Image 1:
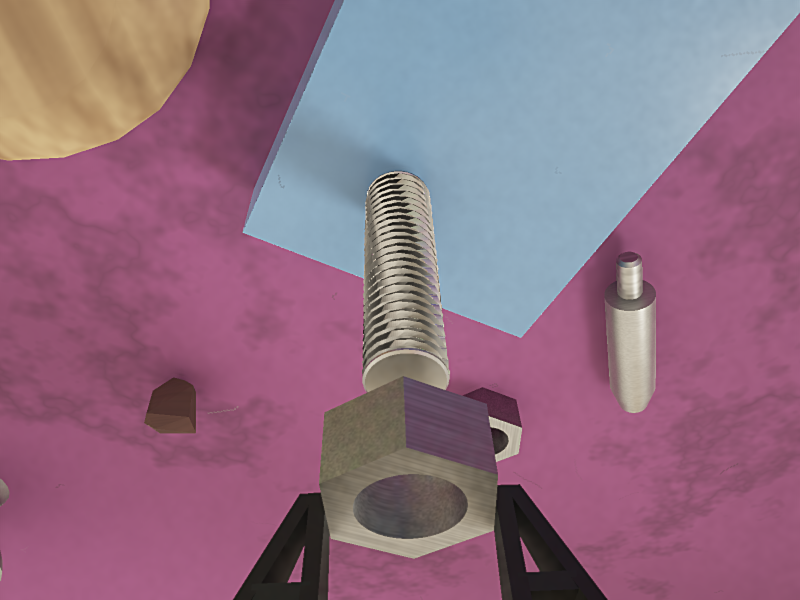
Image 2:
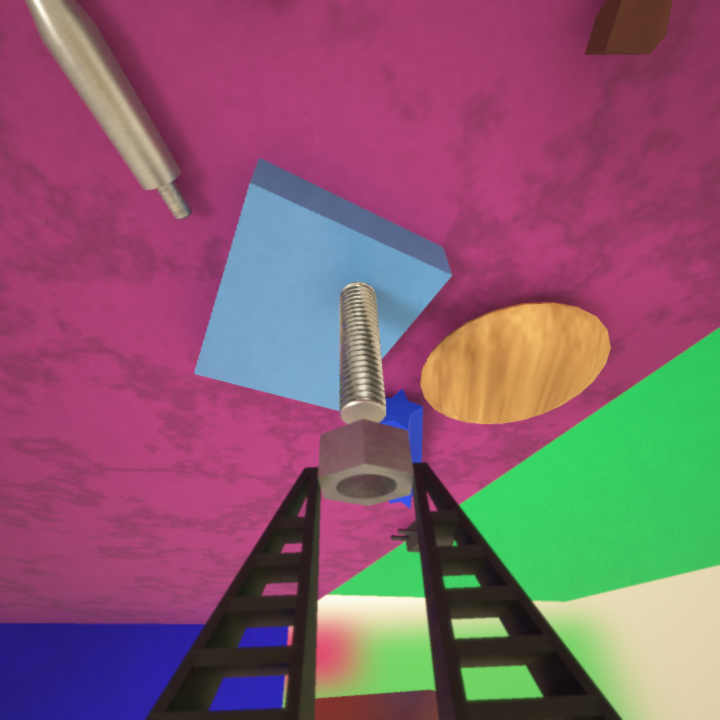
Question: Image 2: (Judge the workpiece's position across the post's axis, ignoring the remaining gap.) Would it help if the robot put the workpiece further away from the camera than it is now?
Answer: Yes
